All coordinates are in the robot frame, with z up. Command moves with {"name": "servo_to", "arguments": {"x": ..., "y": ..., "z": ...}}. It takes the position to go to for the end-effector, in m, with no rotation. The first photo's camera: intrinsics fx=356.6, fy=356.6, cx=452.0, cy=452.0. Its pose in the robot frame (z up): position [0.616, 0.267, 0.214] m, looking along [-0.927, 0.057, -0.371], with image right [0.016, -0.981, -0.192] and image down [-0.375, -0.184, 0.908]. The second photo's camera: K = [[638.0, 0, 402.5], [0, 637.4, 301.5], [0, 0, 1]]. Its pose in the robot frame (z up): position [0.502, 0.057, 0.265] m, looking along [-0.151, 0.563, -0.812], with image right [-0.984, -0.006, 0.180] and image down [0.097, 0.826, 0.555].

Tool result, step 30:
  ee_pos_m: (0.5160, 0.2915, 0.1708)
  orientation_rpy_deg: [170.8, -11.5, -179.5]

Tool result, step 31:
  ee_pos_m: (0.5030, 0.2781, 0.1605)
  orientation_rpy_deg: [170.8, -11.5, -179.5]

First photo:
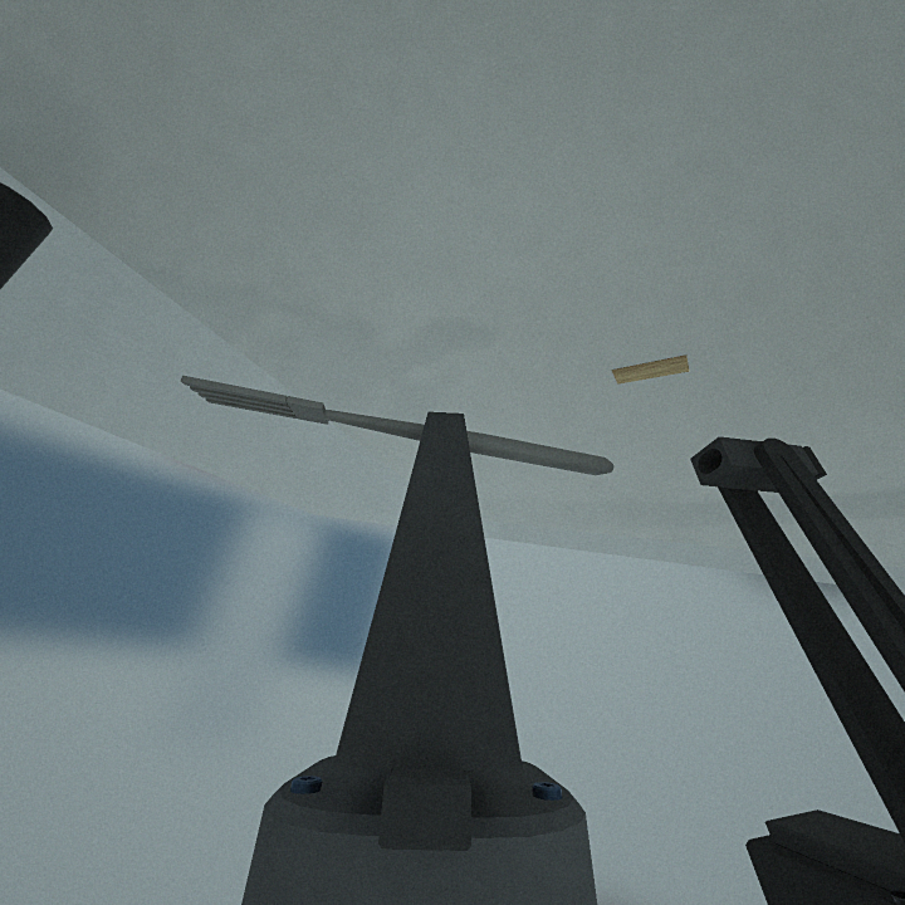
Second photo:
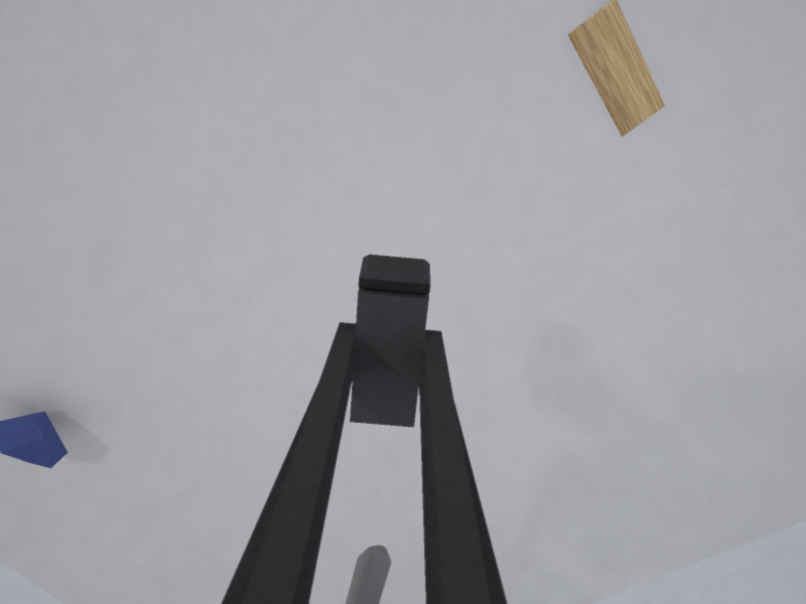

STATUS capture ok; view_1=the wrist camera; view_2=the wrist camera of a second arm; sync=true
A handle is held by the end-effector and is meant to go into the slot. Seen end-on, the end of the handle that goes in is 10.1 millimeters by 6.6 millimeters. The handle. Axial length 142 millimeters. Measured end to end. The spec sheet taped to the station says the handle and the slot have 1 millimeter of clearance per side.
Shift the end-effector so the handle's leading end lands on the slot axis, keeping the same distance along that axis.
{"name": "servo_to", "arguments": {"x": 0.5035, "y": 0.2790, "z": 0.1536}}

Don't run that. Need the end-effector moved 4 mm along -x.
{"name": "servo_to", "arguments": {"x": 0.4990, "y": 0.2781, "z": 0.1605}}

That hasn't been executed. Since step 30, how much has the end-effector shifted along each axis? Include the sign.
(-0.0130, -0.0134, -0.0103)
